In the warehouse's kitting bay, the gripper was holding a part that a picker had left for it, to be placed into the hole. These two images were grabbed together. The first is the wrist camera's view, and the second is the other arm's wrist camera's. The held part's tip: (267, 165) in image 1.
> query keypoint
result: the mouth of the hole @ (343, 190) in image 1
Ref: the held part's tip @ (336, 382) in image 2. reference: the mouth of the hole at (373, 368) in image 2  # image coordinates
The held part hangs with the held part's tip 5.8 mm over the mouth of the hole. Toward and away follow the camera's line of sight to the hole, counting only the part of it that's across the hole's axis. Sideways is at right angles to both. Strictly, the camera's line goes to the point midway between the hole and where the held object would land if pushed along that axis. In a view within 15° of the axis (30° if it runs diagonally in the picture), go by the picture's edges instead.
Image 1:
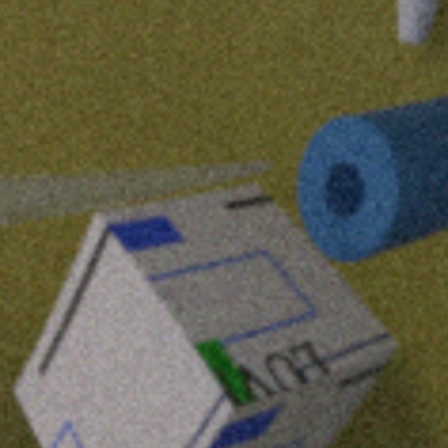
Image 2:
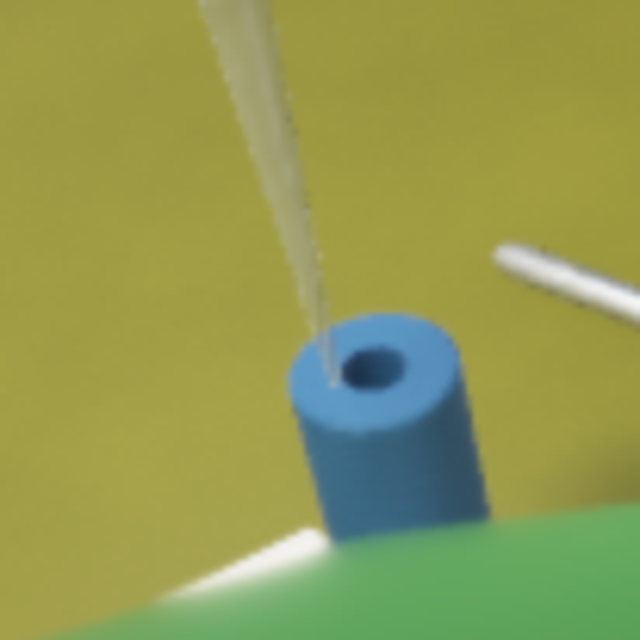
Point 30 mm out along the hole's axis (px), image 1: (146, 233)
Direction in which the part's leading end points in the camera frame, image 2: [0.06, 0.68, 0.73]
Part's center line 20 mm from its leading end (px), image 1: (132, 185)

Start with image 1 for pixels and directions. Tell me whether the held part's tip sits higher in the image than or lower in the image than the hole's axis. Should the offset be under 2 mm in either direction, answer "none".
Higher

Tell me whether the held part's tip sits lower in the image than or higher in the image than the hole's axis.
Higher

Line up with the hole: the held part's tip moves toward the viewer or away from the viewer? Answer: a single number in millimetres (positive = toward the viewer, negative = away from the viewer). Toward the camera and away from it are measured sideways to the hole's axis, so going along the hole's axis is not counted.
6.5
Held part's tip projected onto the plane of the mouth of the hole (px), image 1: (299, 159)
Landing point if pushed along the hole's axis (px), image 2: (347, 429)
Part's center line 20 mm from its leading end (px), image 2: (291, 213)

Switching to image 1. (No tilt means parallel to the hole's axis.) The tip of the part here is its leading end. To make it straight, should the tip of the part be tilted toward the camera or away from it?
The tip should be tilted 2° away from the camera.

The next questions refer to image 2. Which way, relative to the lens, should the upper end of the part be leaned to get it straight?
Away from the lens

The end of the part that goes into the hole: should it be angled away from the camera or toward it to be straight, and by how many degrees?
Toward the camera, 2°
